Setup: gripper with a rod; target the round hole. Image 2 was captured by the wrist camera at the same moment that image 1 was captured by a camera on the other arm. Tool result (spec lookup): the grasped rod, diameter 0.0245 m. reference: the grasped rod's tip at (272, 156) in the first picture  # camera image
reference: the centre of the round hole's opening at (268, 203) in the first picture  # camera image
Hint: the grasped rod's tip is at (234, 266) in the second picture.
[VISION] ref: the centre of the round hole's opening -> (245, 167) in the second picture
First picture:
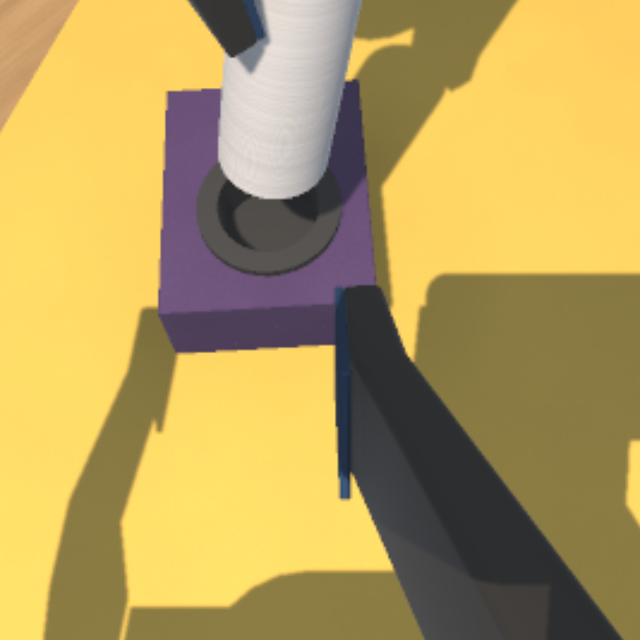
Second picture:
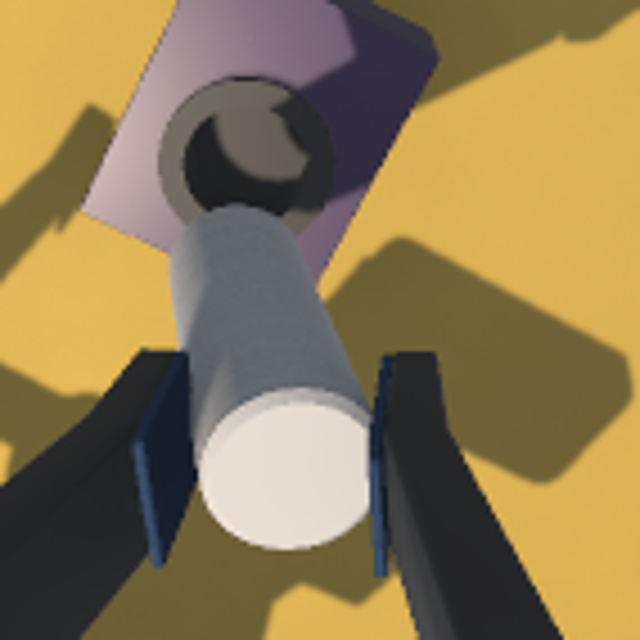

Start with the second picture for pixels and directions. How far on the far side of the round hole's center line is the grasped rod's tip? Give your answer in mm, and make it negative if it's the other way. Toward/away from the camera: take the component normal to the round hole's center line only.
7.4
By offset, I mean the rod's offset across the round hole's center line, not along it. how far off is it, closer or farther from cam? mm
farther, 7.4 mm
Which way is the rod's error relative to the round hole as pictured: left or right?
Right
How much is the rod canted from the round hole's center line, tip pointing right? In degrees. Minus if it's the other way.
-10
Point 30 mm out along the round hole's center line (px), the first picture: (258, 144)
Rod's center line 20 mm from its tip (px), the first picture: (280, 100)
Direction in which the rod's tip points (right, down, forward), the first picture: [-0.10, 0.63, 0.77]
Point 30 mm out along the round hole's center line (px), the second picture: (234, 216)
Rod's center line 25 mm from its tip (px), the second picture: (250, 323)
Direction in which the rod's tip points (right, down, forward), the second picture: [-0.29, -0.26, 0.92]
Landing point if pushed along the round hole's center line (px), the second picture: (247, 201)
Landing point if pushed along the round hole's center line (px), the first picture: (283, 226)
